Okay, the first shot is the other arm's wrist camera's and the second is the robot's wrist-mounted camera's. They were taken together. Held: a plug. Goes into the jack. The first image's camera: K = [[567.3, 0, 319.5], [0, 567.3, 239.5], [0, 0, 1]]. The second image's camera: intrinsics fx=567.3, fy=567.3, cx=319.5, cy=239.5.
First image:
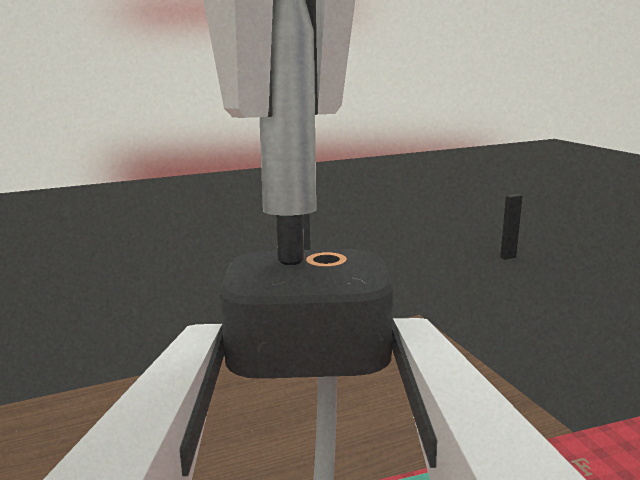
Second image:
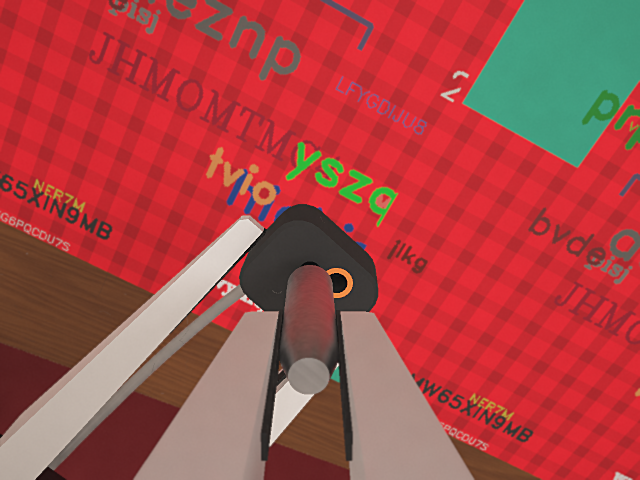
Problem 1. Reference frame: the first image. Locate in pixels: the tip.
[291, 262]
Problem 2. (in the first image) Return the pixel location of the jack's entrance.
[326, 259]
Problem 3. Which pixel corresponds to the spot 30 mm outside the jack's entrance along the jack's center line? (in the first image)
[323, 113]
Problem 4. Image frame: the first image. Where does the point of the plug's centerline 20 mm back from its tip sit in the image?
[288, 165]
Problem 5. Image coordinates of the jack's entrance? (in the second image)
[336, 283]
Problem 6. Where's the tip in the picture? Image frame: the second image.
[310, 270]
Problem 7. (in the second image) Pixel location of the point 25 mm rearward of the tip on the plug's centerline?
[309, 310]
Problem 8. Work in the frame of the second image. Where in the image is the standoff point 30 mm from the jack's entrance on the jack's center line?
[334, 341]
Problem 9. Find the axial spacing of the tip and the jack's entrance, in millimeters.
0.2 mm
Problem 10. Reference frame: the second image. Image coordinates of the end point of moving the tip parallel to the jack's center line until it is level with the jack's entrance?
[310, 270]
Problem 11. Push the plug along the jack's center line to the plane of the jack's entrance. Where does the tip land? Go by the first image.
[291, 263]
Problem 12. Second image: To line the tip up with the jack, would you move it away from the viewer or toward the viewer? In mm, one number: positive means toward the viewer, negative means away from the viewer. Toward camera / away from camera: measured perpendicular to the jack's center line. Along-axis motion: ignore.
-3.0
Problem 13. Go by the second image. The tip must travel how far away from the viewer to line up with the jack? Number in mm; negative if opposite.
3.0
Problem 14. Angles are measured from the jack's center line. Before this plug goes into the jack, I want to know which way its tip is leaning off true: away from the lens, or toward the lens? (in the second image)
Away from the lens
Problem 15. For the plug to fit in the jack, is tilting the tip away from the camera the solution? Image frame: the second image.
No
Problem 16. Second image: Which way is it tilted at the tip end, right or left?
left
